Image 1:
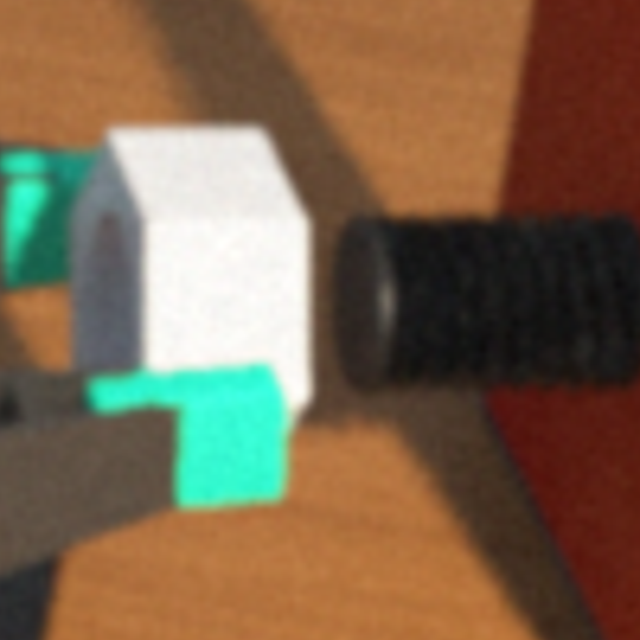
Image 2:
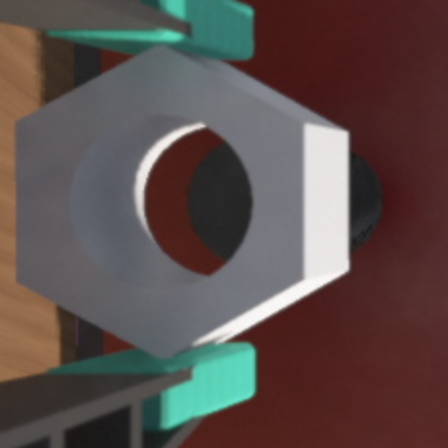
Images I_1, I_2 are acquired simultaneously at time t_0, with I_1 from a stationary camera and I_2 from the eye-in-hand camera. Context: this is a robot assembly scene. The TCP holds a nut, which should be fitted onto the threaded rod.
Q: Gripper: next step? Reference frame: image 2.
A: It's lined up and straight, so push it straight on.
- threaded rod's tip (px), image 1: [353, 303]
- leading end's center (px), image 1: [262, 304]
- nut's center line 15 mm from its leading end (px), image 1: [127, 306]
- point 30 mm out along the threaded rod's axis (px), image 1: [83, 305]
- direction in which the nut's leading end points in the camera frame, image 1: [0.97, 0.03, 0.25]
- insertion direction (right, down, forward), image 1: [0.97, 0.03, 0.24]
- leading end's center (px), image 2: [223, 201]
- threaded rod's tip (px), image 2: [254, 201]
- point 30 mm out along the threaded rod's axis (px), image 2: [151, 201]
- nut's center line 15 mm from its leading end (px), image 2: [170, 202]
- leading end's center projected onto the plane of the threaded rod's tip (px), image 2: [253, 201]
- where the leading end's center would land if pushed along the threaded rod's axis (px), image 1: [353, 304]
